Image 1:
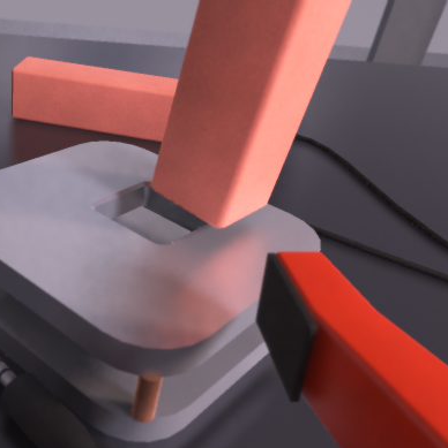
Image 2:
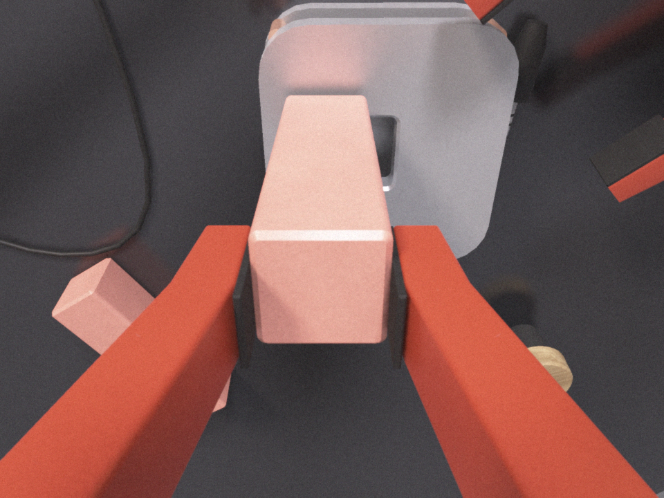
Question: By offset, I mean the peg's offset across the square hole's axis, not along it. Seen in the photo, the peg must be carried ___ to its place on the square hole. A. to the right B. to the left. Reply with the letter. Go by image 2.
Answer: A
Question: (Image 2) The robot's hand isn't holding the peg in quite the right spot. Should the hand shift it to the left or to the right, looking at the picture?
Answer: It should shift it to the right.
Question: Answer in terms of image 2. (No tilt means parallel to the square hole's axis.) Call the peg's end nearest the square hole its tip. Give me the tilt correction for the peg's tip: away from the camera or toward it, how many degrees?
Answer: Toward the camera, 5°
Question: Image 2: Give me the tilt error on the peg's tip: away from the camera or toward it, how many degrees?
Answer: Away from the camera, 5°
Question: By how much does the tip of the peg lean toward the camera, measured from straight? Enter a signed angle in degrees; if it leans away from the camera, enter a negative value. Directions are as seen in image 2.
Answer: -5°
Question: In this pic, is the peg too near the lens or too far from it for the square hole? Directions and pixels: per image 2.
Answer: Too near
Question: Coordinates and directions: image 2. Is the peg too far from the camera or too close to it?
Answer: Too close to the camera, by 10.4 mm.
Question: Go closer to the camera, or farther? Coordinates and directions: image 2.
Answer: Farther.
